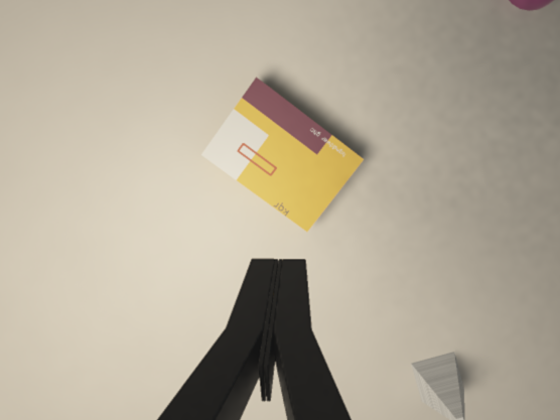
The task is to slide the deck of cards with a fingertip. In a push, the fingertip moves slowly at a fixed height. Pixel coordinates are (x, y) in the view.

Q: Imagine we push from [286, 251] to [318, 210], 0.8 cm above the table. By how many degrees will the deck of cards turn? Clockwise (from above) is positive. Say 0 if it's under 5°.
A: -17

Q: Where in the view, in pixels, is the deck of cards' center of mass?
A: [283, 156]

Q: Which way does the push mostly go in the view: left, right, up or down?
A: up
